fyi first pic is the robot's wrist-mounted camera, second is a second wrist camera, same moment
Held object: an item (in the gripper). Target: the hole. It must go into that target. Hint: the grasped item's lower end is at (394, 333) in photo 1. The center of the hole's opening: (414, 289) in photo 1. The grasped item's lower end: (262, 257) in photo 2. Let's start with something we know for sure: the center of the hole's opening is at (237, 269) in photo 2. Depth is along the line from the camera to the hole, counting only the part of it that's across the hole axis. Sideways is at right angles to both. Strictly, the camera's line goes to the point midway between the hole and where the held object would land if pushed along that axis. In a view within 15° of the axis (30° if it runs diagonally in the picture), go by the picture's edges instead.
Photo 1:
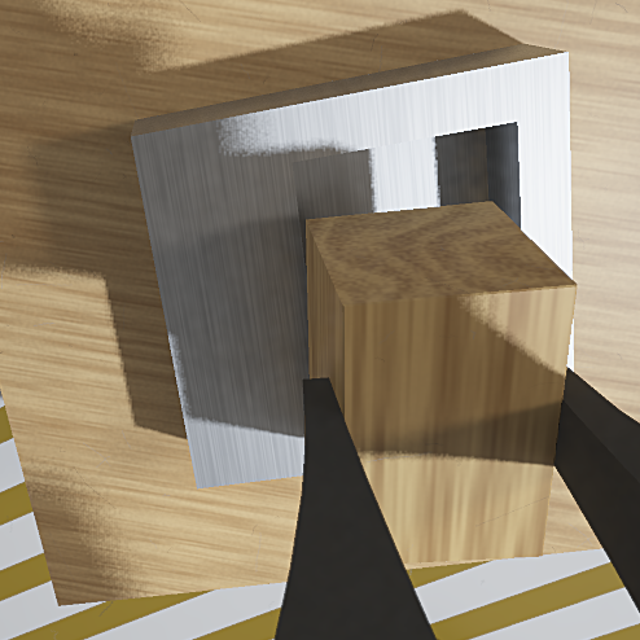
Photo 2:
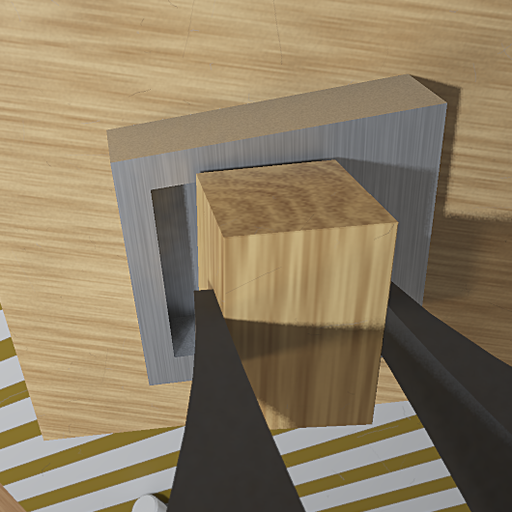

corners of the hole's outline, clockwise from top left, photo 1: (292, 162), (517, 121), (528, 406), (326, 433)
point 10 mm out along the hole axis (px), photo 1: (432, 313)
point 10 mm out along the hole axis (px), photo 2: (248, 298)
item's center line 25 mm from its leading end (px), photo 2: (298, 328)
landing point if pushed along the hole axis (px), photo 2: (257, 247)
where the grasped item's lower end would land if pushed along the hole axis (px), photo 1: (388, 323)
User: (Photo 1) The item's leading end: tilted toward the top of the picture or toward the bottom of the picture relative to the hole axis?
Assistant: up
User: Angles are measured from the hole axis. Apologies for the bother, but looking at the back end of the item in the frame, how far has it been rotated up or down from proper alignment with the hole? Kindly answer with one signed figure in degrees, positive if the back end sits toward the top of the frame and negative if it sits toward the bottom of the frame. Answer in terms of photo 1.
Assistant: -6°
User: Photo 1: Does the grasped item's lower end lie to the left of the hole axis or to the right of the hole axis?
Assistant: left
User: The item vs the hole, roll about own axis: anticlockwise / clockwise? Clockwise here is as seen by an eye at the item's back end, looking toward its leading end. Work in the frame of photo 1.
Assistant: clockwise
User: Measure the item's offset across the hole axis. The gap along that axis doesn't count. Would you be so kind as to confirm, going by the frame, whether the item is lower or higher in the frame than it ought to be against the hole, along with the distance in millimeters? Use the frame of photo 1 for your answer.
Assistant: Lower, 5.8 mm
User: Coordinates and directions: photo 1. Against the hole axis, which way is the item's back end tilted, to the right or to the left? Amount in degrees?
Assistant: right, 1°
